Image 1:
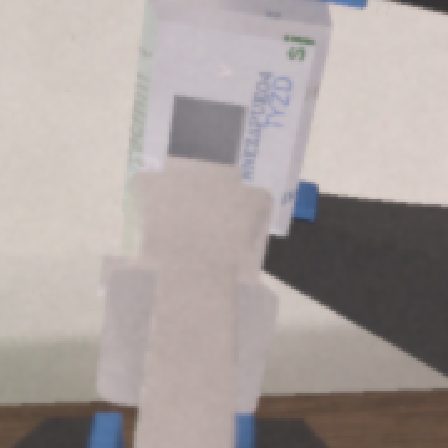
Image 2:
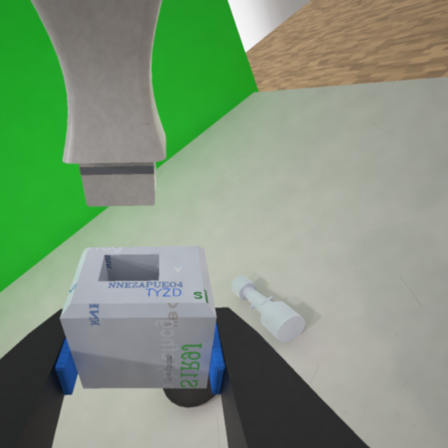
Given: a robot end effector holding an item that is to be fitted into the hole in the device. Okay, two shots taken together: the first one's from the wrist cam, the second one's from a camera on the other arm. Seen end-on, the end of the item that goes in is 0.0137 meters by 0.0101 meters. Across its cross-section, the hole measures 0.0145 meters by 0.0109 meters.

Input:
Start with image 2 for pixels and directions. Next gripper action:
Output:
It's lined up and straight, so guide it straight in.
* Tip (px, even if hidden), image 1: [197, 205]
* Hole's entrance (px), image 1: [204, 146]
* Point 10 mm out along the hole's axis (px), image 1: [202, 176]
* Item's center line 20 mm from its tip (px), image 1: [190, 286]
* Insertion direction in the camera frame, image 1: [0.02, -0.57, 0.82]
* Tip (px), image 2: [123, 195]
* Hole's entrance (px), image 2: [130, 267]
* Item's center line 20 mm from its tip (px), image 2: [112, 85]
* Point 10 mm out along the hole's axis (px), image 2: [126, 232]
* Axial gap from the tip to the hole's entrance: 19 mm
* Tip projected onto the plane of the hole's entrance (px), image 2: [130, 266]
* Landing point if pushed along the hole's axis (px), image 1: [202, 144]
